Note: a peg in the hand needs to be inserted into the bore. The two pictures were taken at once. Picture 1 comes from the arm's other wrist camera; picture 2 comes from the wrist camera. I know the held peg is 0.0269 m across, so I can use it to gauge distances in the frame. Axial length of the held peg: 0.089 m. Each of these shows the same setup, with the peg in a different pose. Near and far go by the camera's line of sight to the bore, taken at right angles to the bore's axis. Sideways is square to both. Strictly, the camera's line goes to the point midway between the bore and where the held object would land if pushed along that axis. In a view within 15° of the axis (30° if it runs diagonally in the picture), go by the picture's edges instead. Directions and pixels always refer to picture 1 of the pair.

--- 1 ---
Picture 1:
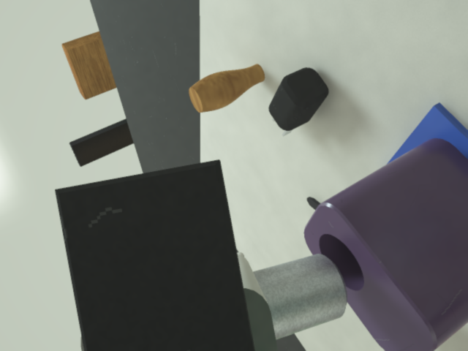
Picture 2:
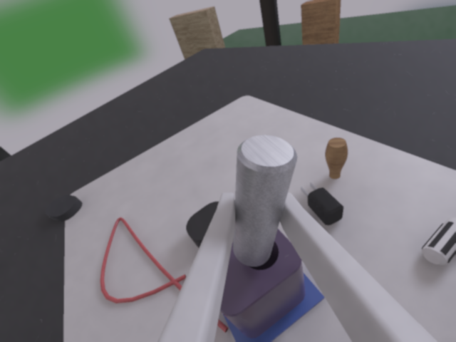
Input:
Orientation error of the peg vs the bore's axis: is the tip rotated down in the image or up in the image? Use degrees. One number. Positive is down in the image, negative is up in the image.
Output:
14

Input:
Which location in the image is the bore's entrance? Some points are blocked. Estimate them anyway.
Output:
(340, 262)

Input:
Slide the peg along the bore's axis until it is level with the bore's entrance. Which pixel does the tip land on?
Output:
(347, 272)

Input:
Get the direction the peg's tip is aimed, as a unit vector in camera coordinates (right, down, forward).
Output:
[0.92, -0.17, 0.35]

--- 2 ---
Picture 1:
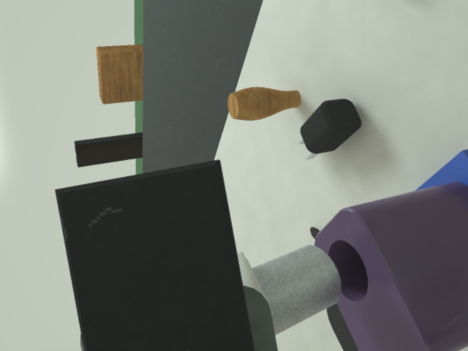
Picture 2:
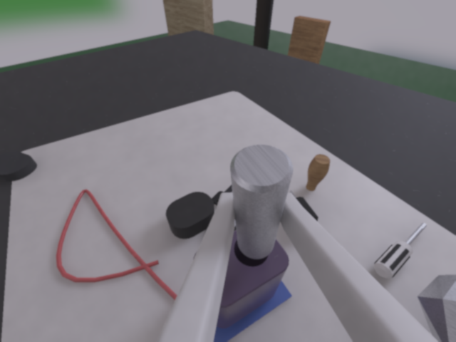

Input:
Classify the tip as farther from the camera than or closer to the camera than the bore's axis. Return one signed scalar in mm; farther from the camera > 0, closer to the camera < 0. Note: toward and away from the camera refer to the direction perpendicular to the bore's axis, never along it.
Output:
-0.9

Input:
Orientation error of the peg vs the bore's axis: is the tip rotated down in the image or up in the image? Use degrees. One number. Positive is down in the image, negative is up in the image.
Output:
-6

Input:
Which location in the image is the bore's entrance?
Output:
(346, 270)

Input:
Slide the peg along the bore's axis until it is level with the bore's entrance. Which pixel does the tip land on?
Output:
(346, 265)

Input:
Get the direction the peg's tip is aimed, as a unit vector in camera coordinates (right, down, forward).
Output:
[0.84, -0.23, 0.49]

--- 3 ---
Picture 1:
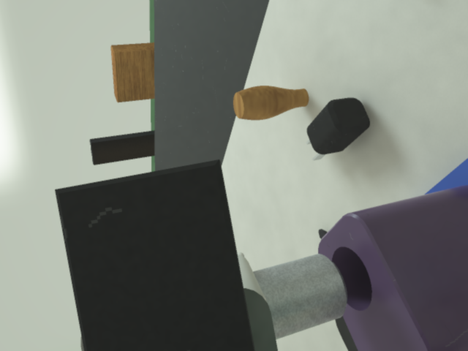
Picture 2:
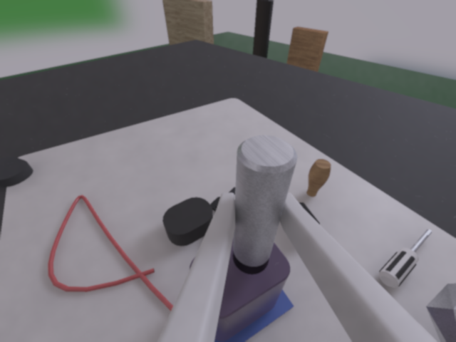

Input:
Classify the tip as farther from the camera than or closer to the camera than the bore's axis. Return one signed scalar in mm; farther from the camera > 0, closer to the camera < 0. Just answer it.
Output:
0.0

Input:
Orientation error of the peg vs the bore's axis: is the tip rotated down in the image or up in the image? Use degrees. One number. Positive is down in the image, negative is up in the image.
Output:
0

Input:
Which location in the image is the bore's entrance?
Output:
(350, 278)

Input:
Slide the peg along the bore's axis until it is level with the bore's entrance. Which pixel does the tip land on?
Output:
(350, 278)

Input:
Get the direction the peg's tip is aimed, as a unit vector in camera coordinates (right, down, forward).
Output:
[0.92, -0.17, 0.35]

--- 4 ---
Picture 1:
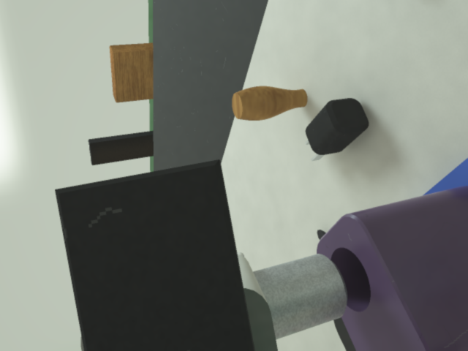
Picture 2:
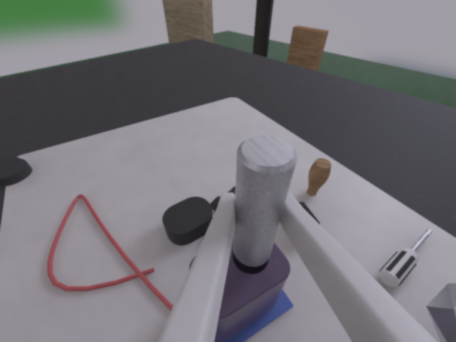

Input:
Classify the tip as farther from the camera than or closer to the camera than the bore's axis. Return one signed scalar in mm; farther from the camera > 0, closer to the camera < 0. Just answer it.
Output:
0.1

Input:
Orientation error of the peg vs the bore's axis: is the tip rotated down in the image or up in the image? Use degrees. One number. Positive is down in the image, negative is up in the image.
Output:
0

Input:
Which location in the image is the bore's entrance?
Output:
(349, 279)

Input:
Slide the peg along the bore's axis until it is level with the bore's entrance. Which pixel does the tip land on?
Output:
(348, 278)

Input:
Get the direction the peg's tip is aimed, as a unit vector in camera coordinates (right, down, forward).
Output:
[0.92, -0.17, 0.35]

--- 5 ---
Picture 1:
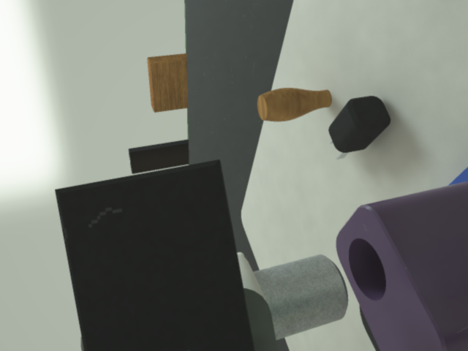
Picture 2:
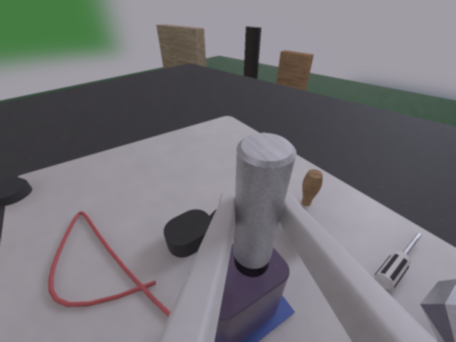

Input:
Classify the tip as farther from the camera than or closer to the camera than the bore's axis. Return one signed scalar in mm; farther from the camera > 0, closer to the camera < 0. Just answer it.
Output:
-4.3

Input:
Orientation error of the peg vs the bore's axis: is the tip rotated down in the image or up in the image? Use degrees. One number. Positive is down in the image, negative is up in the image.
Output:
0

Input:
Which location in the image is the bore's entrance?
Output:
(366, 269)

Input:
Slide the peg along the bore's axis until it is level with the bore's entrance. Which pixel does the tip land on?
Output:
(373, 274)

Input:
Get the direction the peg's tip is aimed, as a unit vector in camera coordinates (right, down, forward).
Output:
[0.94, -0.17, 0.31]
